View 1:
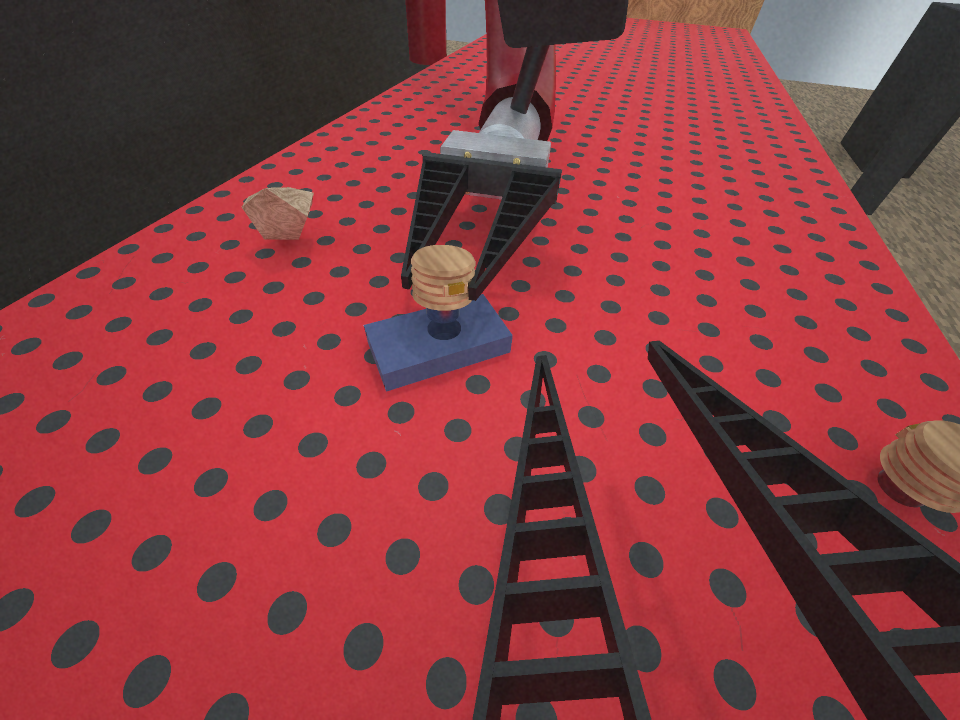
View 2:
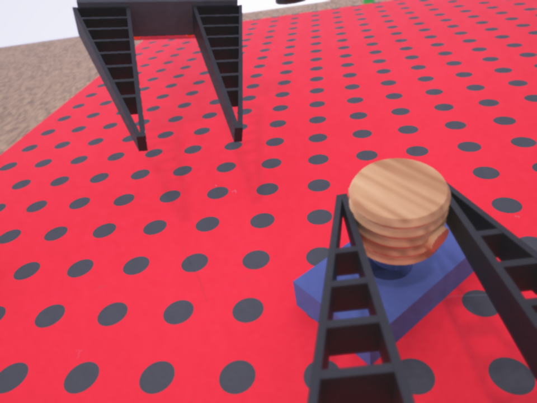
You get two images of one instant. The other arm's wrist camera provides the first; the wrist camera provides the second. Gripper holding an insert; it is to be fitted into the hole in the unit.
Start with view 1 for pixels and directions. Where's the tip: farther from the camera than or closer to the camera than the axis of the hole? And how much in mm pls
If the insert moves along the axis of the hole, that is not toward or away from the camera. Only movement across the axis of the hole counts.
2.6 mm farther
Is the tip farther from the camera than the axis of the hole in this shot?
Yes
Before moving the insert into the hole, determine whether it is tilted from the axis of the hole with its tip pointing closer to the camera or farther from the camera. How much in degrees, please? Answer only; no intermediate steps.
8.5° closer
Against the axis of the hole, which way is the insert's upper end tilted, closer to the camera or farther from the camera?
Farther
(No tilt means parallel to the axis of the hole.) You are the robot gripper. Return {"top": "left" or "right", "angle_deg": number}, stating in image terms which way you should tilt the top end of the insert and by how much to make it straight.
{"top": "left", "angle_deg": 2.7}
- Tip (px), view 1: (442, 314)
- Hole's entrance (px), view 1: (444, 328)
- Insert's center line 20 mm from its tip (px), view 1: (443, 281)
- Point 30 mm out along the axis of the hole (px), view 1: (442, 283)
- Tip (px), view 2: (392, 251)
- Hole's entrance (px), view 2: (387, 262)
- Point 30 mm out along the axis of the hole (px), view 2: (388, 199)
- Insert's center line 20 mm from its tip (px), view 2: (396, 214)
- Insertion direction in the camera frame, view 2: [0.15, 0.82, 0.56]
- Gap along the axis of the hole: 7.6 mm
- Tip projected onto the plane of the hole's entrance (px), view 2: (392, 266)
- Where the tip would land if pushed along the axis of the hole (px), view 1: (443, 324)
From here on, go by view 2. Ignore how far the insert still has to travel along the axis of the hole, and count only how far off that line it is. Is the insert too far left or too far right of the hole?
right
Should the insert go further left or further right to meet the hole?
left
